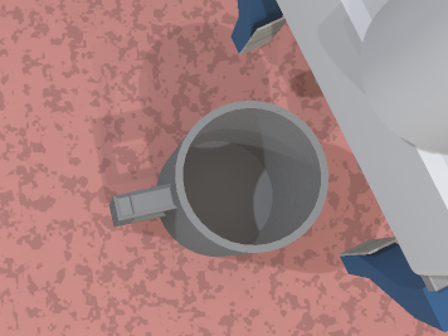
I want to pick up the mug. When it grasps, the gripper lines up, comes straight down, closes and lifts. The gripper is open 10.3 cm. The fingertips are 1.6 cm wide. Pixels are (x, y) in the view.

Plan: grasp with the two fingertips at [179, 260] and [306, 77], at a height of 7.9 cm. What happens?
It's held firmly, and lifts cleanly.
